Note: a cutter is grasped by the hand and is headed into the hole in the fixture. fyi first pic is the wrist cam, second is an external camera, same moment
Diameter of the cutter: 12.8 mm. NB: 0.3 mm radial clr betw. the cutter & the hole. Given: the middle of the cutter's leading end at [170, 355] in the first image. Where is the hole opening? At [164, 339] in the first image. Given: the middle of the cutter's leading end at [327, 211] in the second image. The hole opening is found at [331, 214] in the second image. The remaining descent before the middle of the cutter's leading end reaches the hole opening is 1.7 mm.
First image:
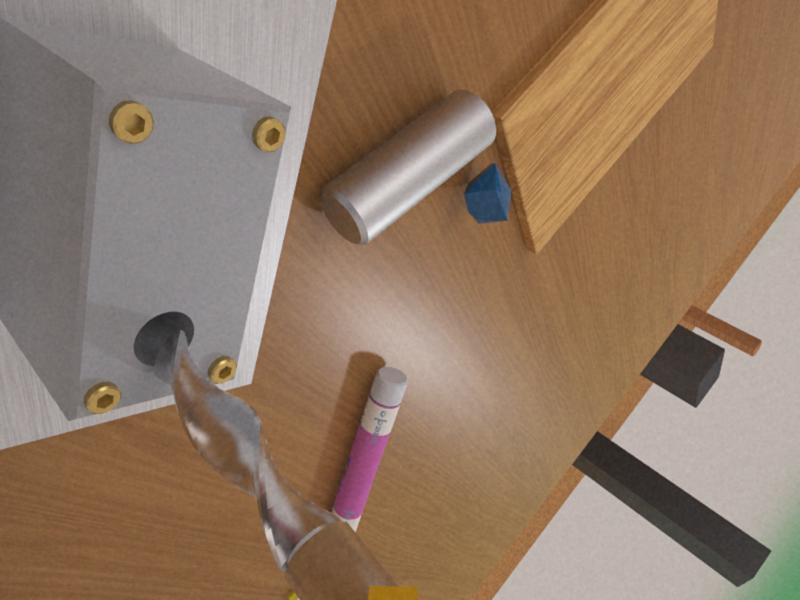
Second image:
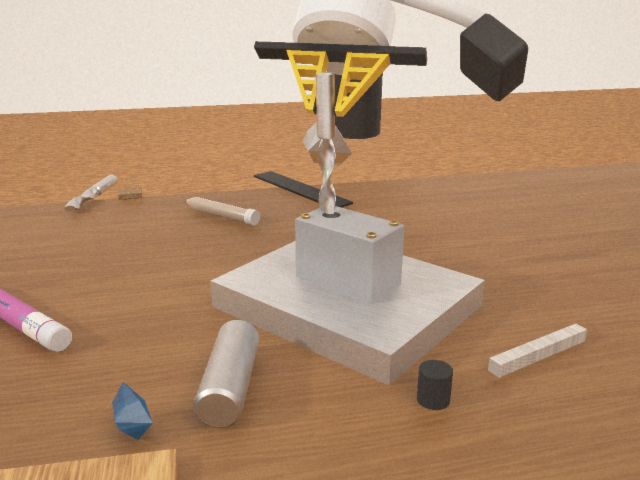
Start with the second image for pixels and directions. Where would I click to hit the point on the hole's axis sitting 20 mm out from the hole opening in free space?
[331, 188]

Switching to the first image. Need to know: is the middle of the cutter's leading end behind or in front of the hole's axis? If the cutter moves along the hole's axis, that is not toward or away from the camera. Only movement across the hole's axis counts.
Behind

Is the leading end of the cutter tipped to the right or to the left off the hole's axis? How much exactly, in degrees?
Right, 4°

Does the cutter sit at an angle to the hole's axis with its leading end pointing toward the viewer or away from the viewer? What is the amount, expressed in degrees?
Toward, 1°

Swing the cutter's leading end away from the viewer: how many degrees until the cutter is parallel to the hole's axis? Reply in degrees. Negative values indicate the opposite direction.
+1

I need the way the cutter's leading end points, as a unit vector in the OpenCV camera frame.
[-0.64, -0.53, 0.55]

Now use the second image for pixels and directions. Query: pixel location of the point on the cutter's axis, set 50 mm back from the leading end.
[326, 143]

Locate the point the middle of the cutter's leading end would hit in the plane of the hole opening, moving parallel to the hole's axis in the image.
[327, 214]

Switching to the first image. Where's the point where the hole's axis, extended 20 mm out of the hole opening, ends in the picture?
[214, 392]

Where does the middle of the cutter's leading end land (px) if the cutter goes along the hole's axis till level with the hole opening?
[166, 350]

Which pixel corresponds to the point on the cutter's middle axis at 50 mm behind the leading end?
[301, 529]

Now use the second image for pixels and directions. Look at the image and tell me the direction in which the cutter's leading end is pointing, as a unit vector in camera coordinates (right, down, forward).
[0.02, 0.94, 0.33]

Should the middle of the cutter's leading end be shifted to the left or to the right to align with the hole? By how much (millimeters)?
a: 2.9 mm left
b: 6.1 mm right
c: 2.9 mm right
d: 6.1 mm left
c

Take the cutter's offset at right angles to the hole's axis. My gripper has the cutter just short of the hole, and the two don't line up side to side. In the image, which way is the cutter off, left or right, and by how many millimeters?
Left, 2.9 mm

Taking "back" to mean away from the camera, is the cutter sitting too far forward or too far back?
too far back
